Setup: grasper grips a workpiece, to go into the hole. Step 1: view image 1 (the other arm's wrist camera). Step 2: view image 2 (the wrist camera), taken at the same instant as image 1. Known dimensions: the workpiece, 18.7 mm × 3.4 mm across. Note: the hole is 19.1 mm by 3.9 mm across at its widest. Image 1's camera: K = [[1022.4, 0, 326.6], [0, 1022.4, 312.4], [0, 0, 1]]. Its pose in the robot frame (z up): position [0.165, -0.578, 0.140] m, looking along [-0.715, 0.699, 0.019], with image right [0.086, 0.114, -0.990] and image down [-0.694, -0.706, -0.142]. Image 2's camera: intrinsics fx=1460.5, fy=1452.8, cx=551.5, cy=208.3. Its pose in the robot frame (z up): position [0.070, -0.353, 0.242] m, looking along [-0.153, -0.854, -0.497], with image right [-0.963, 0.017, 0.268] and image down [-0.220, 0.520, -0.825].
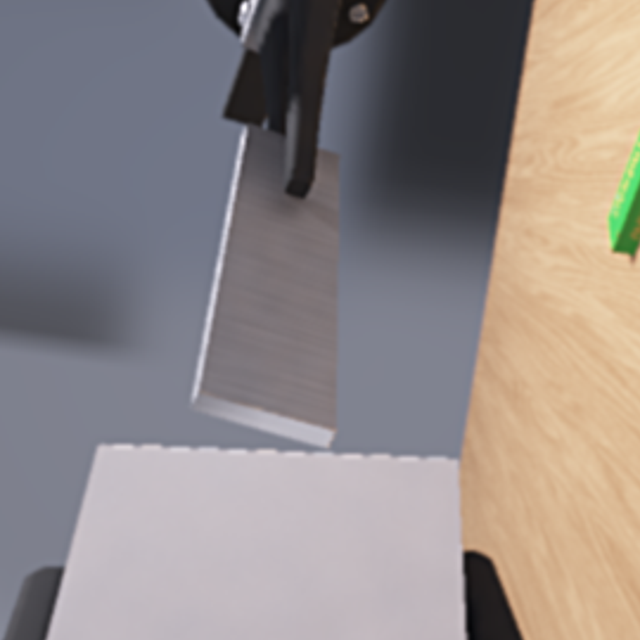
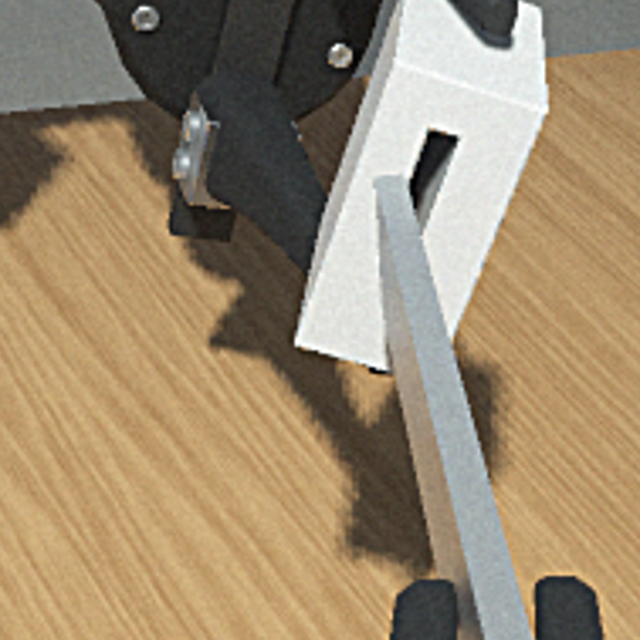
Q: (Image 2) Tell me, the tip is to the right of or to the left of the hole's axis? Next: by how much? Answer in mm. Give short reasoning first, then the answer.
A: Tip at (392, 244), hole at (419, 200)
Gap along the axis ≈ 9.2 mm
Pushed straight in, it lands at (397, 207)
Its miss has a component of 21.3 px to the left
Scale that way ≈ 8.18 px/mm
Offset = 21.3 / 8.18 = 2.6 mm
Final answer: 2.6 mm left

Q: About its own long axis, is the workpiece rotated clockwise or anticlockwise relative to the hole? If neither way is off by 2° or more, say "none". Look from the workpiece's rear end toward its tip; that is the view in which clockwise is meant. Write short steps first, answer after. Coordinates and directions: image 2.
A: Across its tip, its midline runs from (378, 245) to (407, 242)
Matched to the hole, that would run from (378, 241) to (406, 247)
So it's rolled about 20° anticlockwise
Final answer: Anticlockwise

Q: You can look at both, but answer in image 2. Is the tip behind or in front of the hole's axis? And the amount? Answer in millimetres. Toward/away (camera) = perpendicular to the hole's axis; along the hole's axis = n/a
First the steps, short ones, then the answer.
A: Image 2: tip at (392, 244), hole at (419, 200)
Image 1: tip at (263, 420), hole at (243, 490)
Let g be the gap along the axis, d the offset away from image 2's camera, and s the offset to the right in image 2
s ≈ -2.6 mm
In image 2 it looks 5.4 mm out along the axis: 0.47 g + 0.88 d + 0.01 s = 5.4
In image 1 it looks 9.0 mm out along the axis: 0.83 g - 0.04 d - 0.56 s = 9.0
Solving: g = 9.2 mm, d = 1.3 mm
Final answer: 1.3 mm behind

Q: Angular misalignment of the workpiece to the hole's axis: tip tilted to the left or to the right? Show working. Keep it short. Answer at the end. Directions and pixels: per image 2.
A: Tip at (392, 244)
50 mm back along its center line: (460, 527)
If it were straight, that would be at (356, 525)
The difference has a component of 104.5 px to the right
At about 11.43 px/mm, that's 104.5 / 11.43 = 9.1 mm
Its rear end leans asin(9.1 / 50) = 10° that way, so its tip points to the left
Final answer: Left
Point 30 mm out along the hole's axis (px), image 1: (266, 316)
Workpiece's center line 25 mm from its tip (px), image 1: (274, 309)
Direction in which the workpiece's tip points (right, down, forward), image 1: [-0.02, 0.58, -0.82]
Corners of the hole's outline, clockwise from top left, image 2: (429, 129), (460, 139), (410, 268), (380, 259)
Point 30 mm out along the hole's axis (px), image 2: (406, 334)
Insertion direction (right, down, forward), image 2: [-0.03, -0.47, 0.88]
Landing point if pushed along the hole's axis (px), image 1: (256, 480)

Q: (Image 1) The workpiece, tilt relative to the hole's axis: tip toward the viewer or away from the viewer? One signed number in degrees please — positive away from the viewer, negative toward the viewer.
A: -10

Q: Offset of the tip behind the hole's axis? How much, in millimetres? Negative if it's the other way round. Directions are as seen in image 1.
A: -2.5

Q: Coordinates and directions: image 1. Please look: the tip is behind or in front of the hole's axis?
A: In front
